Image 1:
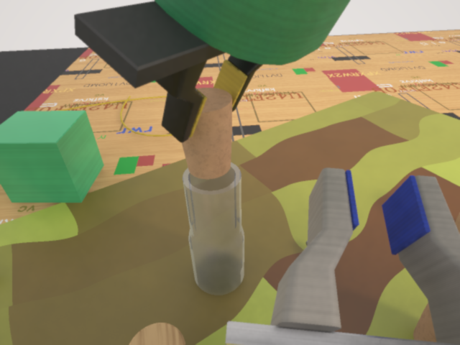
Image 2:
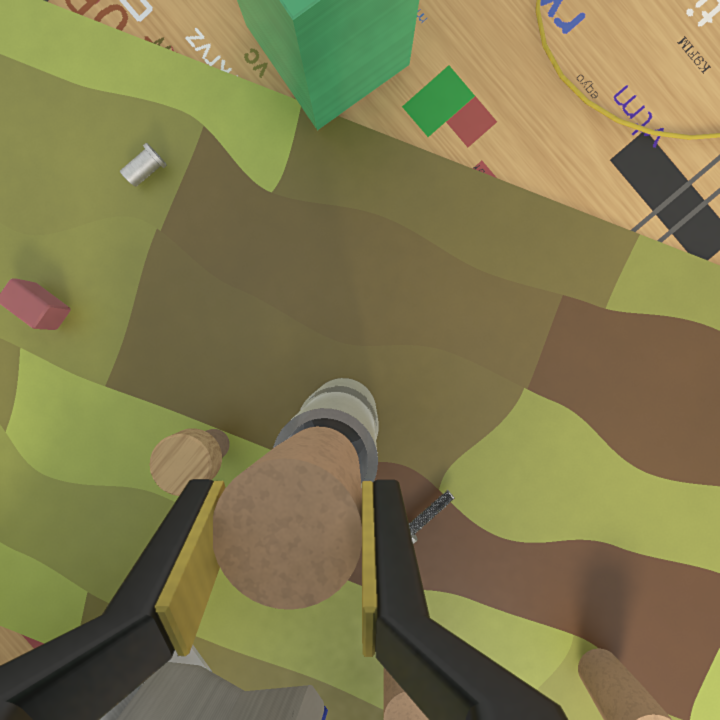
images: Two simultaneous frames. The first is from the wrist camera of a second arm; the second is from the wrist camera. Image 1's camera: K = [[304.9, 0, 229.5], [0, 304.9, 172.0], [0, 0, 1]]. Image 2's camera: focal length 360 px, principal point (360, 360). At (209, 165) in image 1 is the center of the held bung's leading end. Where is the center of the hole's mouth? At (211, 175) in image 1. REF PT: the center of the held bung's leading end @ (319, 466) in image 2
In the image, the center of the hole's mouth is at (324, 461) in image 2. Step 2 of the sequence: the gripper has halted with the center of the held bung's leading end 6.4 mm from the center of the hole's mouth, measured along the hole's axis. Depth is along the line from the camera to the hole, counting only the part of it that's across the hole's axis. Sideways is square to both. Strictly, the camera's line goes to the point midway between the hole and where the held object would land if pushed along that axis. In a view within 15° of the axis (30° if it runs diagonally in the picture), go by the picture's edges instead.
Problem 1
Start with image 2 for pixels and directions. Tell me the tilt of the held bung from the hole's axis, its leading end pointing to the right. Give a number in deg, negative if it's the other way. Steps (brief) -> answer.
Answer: Leading end at (319, 466)
30 mm back along its center line: (295, 516)
If it were straight, that would be at (298, 517)
The difference has a component of 4.1 px to the left
At about 5.24 px/mm, that's 4.1 / 5.24 = 0.8 mm
Its tail end leans asin(0.8 / 30) = 2° that way, so its leading end points to the right
Final answer: 2
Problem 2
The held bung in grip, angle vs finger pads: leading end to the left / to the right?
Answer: Right
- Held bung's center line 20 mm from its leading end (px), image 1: (205, 132)
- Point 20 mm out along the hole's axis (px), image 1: (209, 143)
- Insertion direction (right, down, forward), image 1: [0.02, 0.80, 0.60]
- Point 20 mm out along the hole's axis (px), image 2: (314, 487)
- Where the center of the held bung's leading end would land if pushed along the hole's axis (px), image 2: (322, 459)
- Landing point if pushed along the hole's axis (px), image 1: (210, 175)
